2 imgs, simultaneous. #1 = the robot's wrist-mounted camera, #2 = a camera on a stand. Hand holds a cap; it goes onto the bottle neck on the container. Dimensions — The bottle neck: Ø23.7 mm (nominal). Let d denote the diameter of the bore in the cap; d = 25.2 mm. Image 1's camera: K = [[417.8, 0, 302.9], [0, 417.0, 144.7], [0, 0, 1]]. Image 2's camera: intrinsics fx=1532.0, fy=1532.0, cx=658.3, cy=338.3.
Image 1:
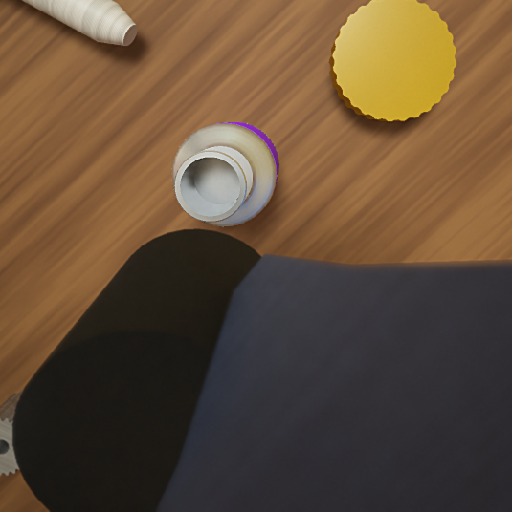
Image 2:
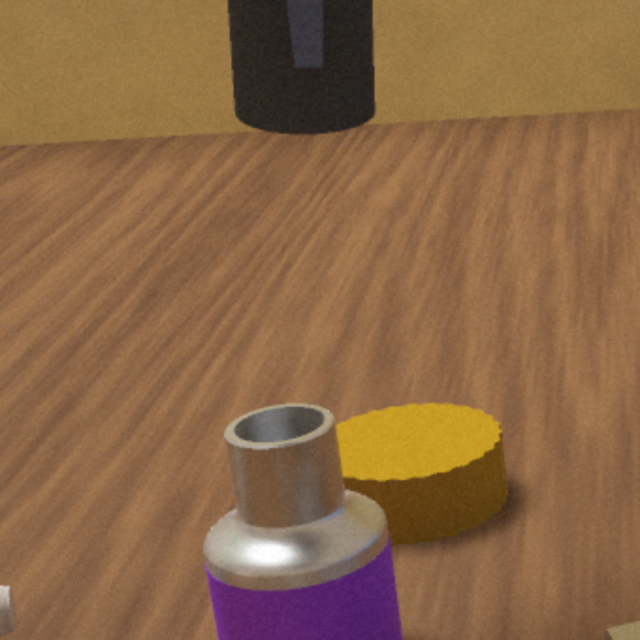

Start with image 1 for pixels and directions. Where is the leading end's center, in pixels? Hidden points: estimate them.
(199, 307)

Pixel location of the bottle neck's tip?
(210, 186)

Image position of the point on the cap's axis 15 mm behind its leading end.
(173, 374)

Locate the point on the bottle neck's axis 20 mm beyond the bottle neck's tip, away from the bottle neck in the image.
(195, 198)

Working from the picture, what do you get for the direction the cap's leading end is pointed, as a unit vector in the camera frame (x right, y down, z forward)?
[-0.02, -0.21, 0.98]

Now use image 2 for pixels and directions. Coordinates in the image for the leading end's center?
(305, 113)

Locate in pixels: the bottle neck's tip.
(279, 424)

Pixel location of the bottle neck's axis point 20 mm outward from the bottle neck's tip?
(266, 338)

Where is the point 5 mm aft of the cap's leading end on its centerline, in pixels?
(304, 89)

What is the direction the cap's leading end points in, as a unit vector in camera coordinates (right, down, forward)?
[-0.06, 0.90, 0.43]

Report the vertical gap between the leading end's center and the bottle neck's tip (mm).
67

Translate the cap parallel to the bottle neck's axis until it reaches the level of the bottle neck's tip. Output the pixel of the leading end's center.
(346, 415)

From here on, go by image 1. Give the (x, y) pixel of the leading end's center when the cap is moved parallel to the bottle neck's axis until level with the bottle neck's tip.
(245, 213)

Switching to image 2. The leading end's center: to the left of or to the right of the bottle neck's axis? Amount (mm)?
14 mm right

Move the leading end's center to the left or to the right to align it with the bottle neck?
Left

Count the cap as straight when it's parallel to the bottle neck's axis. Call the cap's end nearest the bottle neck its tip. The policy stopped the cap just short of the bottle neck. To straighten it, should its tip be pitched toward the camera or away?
Its tip should be pitched toward the camera.

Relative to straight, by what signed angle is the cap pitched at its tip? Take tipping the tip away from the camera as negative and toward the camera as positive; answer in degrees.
-7°

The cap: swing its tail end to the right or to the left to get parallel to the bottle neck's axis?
Left

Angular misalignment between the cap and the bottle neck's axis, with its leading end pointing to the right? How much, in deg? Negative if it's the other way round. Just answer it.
-5

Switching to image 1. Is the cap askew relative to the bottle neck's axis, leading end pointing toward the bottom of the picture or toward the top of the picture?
Up

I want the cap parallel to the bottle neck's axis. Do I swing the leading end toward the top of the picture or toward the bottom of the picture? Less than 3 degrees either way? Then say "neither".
Down
